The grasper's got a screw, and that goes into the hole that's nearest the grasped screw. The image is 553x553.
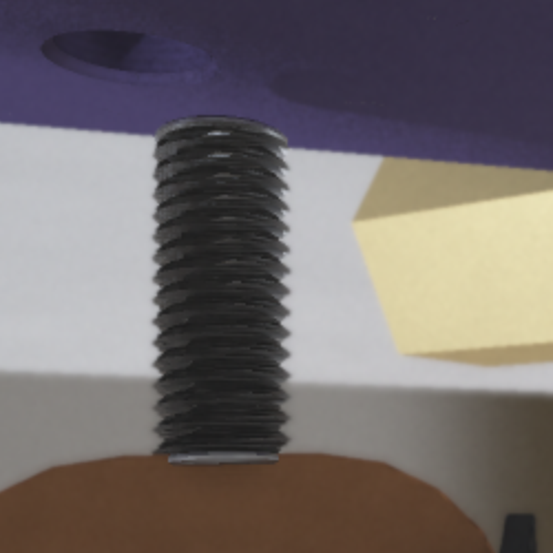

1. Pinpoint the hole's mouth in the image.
[132, 60]
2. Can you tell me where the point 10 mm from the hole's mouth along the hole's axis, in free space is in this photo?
[126, 225]
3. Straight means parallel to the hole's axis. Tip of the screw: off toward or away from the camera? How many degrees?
Away, 4.1°
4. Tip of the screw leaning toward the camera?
No
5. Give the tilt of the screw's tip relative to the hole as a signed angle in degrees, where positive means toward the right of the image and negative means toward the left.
-1.6°
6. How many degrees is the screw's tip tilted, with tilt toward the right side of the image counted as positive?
-1.6°
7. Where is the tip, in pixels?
[222, 136]
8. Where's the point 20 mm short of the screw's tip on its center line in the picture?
[222, 465]
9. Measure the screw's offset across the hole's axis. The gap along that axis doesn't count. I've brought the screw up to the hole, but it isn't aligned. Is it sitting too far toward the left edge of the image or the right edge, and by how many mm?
The right edge, 5.2 mm
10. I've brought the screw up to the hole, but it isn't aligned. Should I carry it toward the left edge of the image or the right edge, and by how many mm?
The left edge, 5.2 mm
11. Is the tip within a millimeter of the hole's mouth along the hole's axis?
No
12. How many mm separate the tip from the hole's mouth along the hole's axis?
4.0 mm
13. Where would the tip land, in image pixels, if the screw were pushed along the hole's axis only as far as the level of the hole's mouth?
[224, 71]
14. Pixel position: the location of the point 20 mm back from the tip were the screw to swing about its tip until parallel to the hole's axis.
[212, 466]
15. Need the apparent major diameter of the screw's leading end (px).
133 px
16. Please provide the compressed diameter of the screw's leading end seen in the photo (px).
42 px
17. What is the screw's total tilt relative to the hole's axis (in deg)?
4.4 degrees
